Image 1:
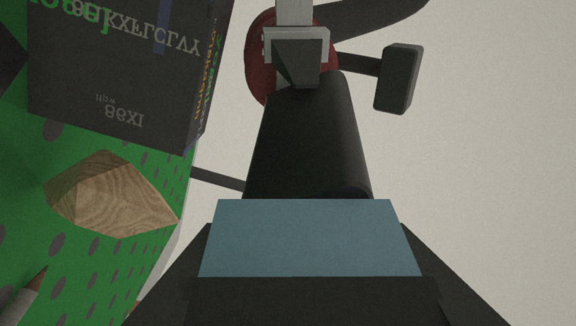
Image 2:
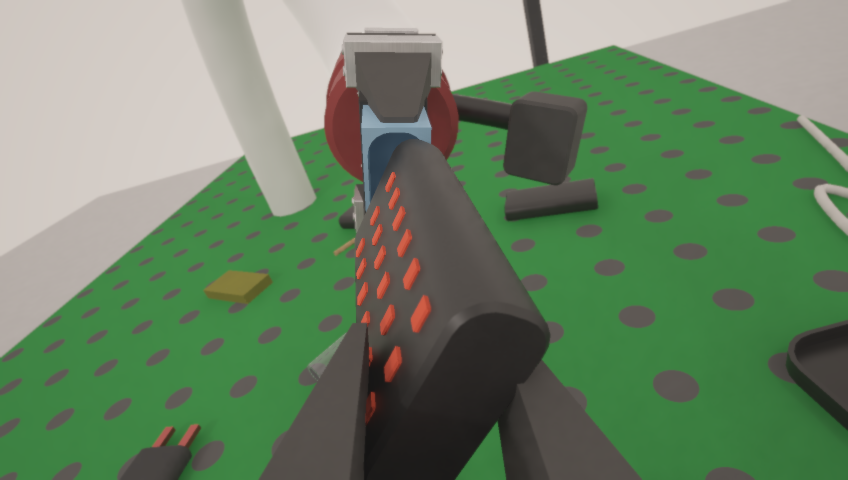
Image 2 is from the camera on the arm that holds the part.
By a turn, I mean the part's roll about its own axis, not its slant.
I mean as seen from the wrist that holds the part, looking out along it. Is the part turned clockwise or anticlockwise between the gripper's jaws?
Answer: Clockwise
